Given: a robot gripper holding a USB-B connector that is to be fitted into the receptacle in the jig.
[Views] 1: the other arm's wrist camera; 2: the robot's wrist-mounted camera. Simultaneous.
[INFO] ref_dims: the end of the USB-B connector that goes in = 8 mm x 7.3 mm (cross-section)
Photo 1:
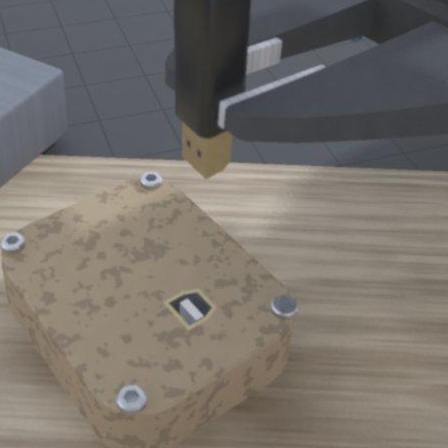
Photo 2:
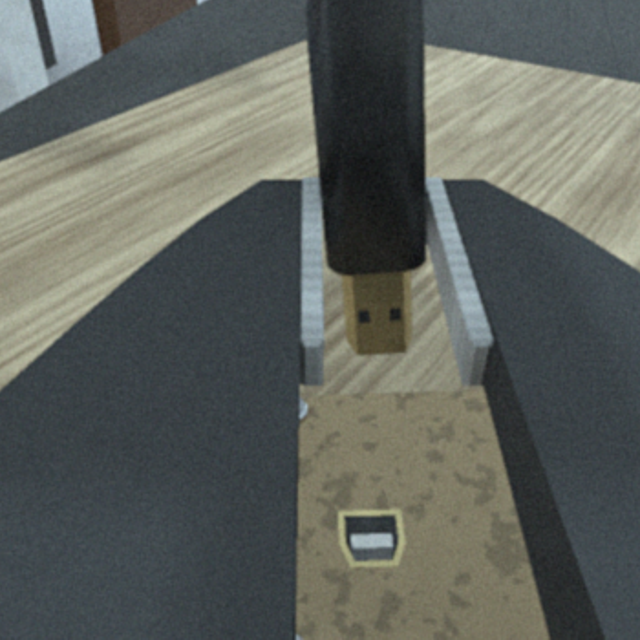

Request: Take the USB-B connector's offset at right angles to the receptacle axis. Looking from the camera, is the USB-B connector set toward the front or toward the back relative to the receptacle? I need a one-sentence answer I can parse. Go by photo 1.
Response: It is set toward the back.
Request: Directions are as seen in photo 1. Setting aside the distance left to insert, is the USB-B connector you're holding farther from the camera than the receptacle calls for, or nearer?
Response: Farther
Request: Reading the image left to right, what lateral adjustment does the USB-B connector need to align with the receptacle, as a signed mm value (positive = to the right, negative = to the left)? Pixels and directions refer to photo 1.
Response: -2 mm
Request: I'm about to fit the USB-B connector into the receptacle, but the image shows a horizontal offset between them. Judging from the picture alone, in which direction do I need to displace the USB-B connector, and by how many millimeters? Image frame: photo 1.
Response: Left, 2 mm.
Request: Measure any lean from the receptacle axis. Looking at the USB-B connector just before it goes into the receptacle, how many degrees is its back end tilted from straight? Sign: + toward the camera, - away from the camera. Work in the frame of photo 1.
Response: +5°
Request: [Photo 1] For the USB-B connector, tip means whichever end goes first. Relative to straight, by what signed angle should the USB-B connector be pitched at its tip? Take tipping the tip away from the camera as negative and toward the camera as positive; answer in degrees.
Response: +5°
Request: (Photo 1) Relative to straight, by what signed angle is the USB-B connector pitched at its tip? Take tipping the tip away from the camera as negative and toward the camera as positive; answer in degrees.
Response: -5°
